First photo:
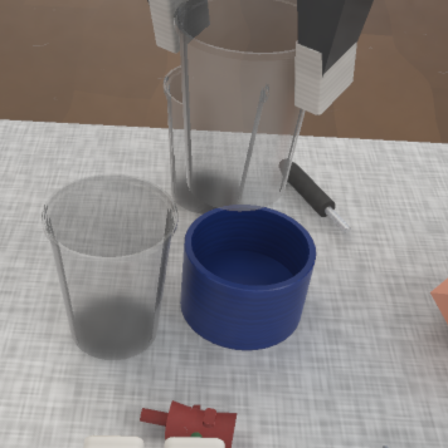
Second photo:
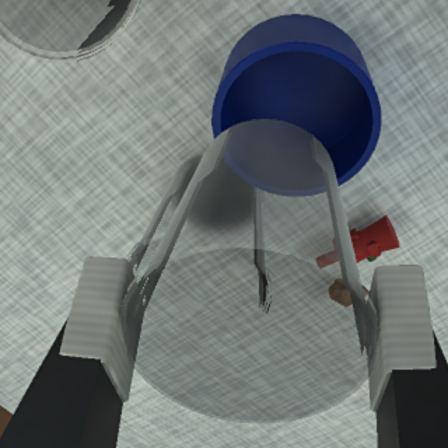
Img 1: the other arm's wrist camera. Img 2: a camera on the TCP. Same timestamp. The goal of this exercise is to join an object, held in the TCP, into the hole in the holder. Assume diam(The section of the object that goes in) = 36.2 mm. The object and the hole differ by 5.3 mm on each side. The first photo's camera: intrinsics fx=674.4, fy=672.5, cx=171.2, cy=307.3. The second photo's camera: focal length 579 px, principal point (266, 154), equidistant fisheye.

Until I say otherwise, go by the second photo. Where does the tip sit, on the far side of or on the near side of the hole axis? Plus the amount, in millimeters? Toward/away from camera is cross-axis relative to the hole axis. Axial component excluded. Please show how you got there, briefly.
The second photo: tip at (266, 181), hole at (296, 124)
The first photo: tip at (235, 180), hole at (250, 244)
Let g be the gap along the axis, d the offset away from the second photo's camera, and s the offset to the right in the second photo
s ≈ -7.9 mm
In the second photo it looks 14.9 mm out along the axis: 0.42 g + 0.91 d + 0.05 s = 14.9
In the first photo it looks 22.3 mm out along the axis: 0.76 g - 0.55 d - 0.34 s = 22.3
Solving: g = 28.5 mm, d = 3.7 mm
So: far side, 3.7 mm
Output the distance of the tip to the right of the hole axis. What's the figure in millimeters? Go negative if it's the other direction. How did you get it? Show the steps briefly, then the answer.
Tip at (266, 181), hole at (296, 124)
Gap along the axis ≈ 28.4 mm
Pushed straight in, it lands at (270, 135)
Its miss has a component of 25.9 px left
Scale that way ≈ 3.27 px/mm
Offset = 25.9 / 3.27 = 7.9 mm
So: -7.9
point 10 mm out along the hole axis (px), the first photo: (253, 224)
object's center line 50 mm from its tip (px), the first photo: (249, 48)
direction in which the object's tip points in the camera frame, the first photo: [-0.02, 0.70, 0.72]
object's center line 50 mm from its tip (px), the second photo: (251, 312)
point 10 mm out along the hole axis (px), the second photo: (296, 138)
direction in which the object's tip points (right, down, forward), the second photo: [0.06, -0.47, 0.88]
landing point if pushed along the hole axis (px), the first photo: (228, 239)
